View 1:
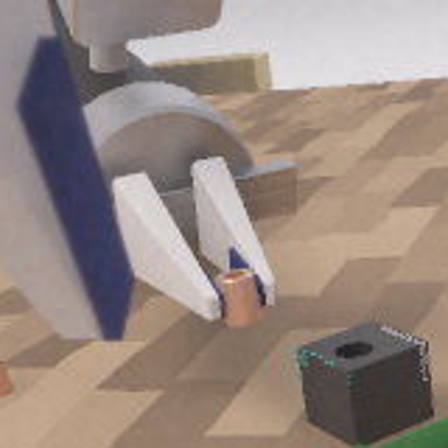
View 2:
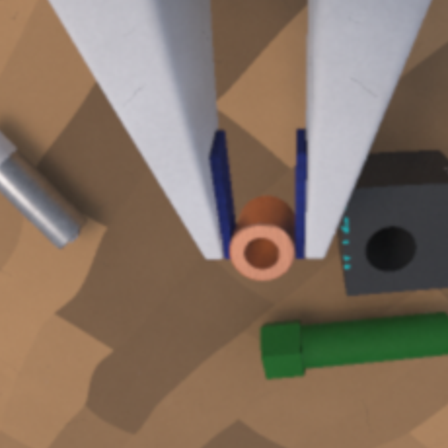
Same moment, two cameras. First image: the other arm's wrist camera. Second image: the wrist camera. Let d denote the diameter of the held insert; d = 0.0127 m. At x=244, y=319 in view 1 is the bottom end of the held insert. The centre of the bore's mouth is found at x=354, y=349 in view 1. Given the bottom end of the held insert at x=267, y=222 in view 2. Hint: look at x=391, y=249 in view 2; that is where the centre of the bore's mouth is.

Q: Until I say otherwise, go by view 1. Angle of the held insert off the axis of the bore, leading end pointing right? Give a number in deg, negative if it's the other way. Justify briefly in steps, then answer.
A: Leading end at x=244, y=319
10 mm back along its center line: x=238, y=291
If it were straight, that would be at x=239, y=291
The difference has a component of 1.0 px left
At about 2.97 px/mm, that's 1.0 / 2.97 = 0.3 mm
Its tail end leans asin(0.3 / 10) = 2° that way, so its leading end points right
Answer: 2
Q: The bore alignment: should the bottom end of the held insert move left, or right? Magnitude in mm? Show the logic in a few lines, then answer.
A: Leading end at x=244, y=319, bore at x=354, y=349
Gap along the axis ≈ 15.8 mm
Pushed straight in, it lands at x=253, y=362
Its miss has a component of 101.9 px left
Scale that way ≈ 2.83 px/mm
Offset = 101.9 / 2.83 = 36.0 mm
Answer: right, 36.0 mm
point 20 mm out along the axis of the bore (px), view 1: x=347, y=294
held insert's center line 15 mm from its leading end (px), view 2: x=261, y=252
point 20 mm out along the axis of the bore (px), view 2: x=405, y=290
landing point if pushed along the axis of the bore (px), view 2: x=270, y=195
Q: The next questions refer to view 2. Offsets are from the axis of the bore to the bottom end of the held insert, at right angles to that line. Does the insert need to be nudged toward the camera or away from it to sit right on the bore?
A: Away from it
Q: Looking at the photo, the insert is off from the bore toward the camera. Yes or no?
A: Yes
